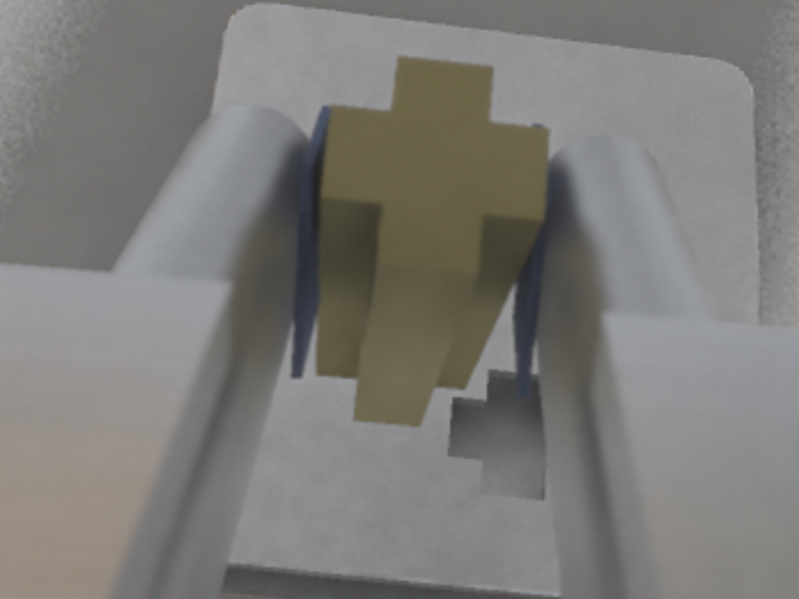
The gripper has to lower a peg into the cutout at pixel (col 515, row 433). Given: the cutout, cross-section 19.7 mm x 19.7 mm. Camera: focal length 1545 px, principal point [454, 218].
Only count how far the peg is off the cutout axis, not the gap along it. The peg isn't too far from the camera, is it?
No, it isn't.
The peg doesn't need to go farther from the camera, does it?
Yes, it does.
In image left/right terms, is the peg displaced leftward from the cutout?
Yes
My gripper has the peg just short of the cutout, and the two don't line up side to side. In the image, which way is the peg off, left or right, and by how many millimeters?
Left, 19.0 mm
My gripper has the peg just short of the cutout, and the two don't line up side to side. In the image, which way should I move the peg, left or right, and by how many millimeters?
Right, 19.0 mm
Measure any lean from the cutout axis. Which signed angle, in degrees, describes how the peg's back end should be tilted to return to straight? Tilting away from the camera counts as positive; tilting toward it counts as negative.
+10.0°
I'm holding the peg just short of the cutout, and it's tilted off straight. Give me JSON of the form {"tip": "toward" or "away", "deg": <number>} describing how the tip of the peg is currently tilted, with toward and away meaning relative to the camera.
{"tip": "away", "deg": 10.0}
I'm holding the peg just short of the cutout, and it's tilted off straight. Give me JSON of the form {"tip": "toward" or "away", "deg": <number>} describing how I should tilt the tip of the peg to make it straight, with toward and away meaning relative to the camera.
{"tip": "toward", "deg": 10.0}
